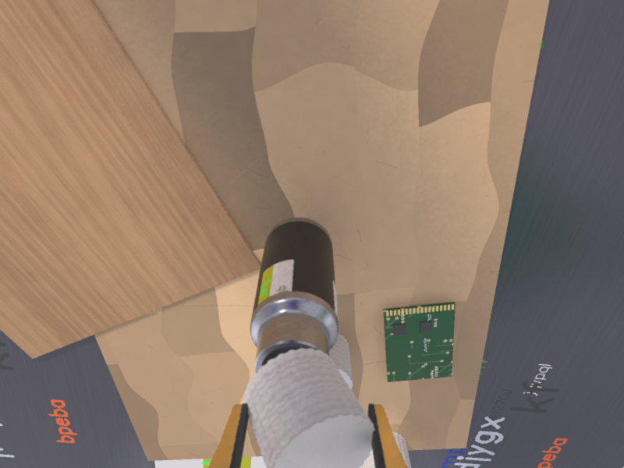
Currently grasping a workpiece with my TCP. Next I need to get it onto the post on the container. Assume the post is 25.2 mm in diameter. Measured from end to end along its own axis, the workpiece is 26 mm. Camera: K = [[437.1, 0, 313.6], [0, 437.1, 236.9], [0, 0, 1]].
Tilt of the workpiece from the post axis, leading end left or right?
left

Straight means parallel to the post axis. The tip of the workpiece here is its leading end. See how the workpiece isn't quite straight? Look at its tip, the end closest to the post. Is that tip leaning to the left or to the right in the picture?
Left

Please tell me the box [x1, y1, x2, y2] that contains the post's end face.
[256, 342, 328, 393]

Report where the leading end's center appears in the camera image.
[291, 387]

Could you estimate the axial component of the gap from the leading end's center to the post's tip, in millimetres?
8.0 mm

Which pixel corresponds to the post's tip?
[292, 369]

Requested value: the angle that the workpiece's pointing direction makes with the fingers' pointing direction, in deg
23°

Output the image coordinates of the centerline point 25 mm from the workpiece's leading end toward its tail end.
[323, 453]

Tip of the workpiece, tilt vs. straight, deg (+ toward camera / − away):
-3°

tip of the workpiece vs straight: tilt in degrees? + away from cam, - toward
+3°

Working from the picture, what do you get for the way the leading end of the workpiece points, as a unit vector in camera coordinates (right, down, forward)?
[-0.39, -0.44, 0.81]

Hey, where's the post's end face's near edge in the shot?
[293, 342]

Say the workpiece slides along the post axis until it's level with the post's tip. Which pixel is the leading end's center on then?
[292, 367]
